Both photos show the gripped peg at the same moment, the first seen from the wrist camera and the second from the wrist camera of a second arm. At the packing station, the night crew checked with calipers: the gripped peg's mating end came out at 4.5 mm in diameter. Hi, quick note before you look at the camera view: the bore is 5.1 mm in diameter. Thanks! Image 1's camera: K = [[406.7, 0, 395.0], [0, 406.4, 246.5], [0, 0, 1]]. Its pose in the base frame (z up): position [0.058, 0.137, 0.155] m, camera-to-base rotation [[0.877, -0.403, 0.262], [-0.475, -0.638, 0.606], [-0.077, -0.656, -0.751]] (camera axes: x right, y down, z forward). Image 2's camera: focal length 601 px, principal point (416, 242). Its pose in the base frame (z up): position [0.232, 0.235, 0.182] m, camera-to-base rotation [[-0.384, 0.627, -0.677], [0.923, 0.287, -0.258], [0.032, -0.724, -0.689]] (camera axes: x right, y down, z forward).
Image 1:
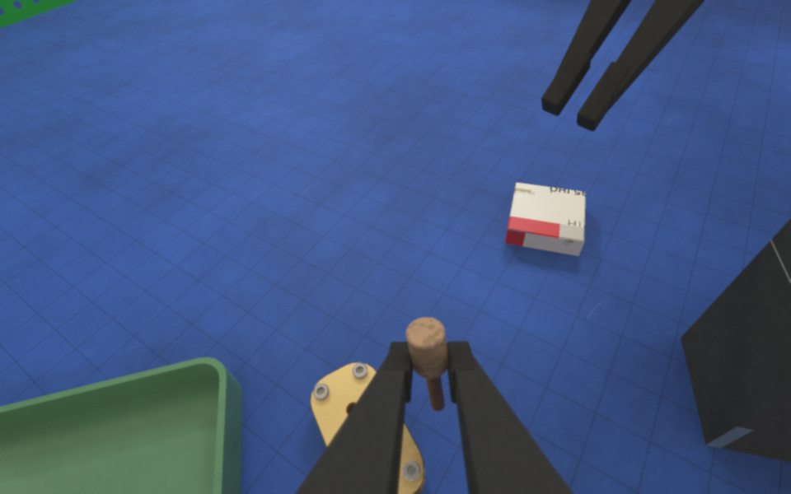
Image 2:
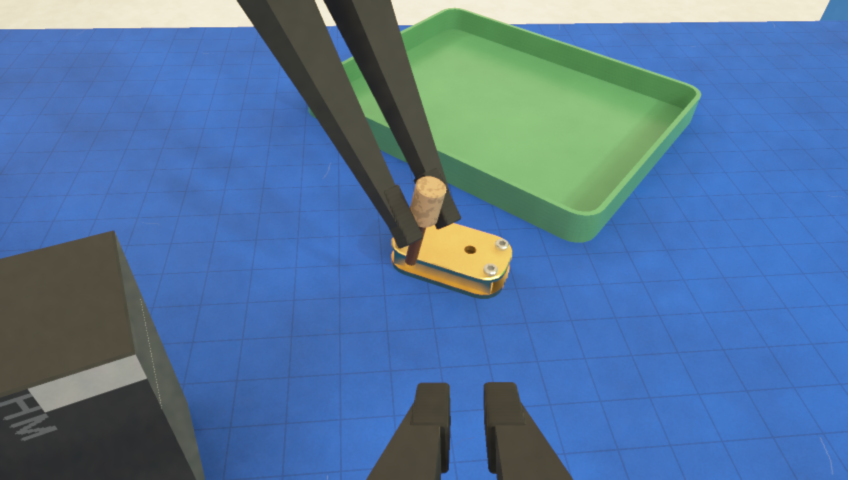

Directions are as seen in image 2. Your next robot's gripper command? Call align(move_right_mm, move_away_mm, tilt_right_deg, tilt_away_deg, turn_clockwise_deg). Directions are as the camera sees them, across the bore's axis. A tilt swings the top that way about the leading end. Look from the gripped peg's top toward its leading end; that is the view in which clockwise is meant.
align(22.9, 18.6, -9, 3, 0)
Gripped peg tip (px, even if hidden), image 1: (438, 405)
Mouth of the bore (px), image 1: (353, 409)
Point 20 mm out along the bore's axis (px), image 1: (343, 386)
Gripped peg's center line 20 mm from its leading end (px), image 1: (432, 371)
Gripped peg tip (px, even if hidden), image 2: (410, 262)
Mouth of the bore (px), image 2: (470, 249)
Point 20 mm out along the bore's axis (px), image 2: (475, 212)
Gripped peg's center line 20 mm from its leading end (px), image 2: (420, 225)
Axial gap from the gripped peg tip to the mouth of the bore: 9 mm
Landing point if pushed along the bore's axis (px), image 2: (409, 278)
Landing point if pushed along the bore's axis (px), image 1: (438, 414)
